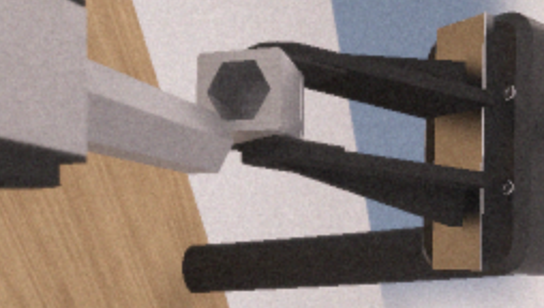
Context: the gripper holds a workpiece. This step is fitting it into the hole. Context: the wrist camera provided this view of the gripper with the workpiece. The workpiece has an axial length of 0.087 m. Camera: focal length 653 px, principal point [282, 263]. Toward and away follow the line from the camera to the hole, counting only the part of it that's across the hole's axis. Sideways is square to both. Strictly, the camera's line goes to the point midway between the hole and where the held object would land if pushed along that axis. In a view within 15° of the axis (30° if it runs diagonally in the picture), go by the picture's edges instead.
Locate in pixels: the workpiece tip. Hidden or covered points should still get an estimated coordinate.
[204, 144]
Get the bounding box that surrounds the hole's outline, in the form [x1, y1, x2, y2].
[208, 59, 269, 120]
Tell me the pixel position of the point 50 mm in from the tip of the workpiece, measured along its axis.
[74, 103]
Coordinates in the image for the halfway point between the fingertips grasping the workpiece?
[30, 87]
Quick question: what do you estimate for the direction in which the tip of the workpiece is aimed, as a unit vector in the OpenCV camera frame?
[0.39, -0.01, 0.92]
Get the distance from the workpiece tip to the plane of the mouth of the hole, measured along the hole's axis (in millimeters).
4.1 mm
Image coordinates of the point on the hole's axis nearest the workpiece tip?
[232, 86]
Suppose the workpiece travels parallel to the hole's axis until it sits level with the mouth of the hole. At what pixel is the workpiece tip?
[210, 147]
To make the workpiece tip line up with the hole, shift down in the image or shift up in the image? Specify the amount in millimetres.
Up, 16.6 mm
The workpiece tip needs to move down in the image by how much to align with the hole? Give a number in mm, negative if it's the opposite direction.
-16.6
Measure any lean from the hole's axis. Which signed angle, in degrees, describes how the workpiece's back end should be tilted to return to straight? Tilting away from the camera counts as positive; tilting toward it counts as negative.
-6°
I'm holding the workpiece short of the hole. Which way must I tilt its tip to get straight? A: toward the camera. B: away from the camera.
B
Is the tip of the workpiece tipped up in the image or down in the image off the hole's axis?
Up
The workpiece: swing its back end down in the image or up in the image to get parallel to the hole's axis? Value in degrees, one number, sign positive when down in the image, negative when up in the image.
-5
